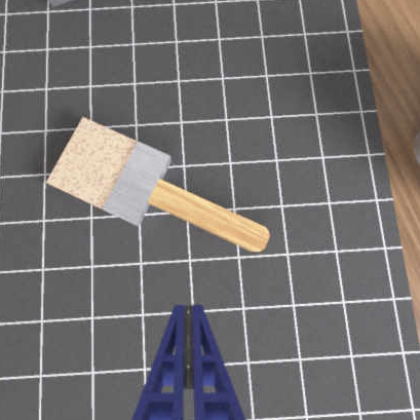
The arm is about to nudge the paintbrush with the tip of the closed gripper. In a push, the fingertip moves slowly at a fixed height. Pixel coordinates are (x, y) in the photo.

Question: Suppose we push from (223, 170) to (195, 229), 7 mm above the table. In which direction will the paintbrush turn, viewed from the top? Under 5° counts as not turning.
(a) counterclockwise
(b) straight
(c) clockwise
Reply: c
